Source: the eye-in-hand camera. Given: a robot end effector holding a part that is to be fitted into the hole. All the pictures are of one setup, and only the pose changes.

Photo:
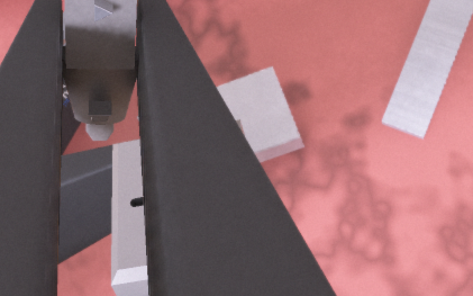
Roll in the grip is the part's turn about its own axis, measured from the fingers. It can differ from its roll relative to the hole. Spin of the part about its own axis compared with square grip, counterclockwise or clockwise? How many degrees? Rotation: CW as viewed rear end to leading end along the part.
clockwise, 1 deg

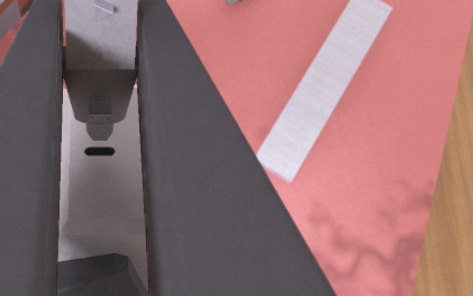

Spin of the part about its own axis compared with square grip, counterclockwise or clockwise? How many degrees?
0 deg

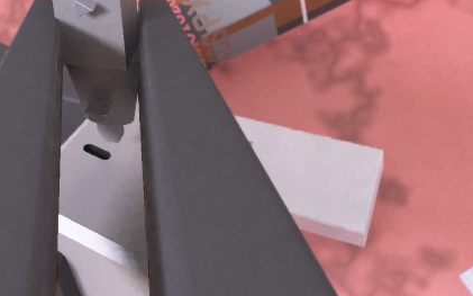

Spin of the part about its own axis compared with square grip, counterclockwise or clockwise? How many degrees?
clockwise, 18 deg

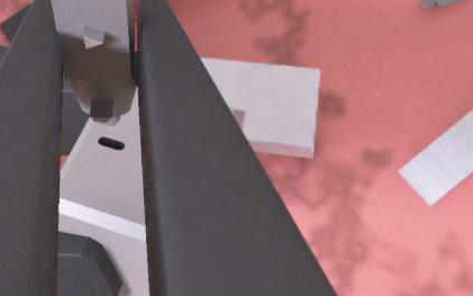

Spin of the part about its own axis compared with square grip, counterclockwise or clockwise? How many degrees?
clockwise, 6 deg

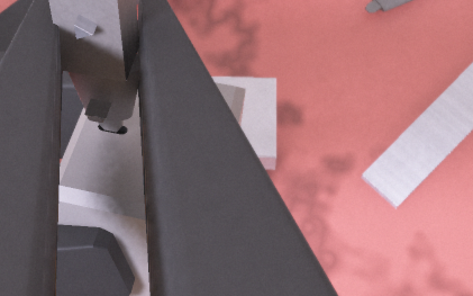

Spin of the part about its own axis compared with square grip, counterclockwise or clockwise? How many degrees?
clockwise, 18 deg

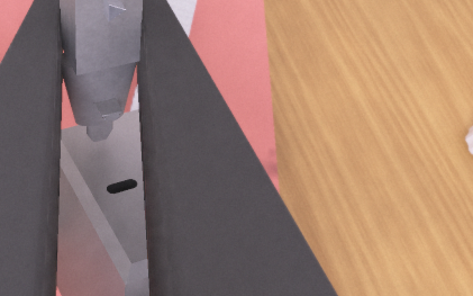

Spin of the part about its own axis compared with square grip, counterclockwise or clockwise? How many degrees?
counterclockwise, 19 deg

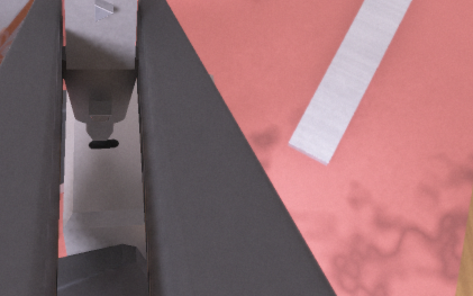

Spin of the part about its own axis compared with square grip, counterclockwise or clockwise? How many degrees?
0 deg
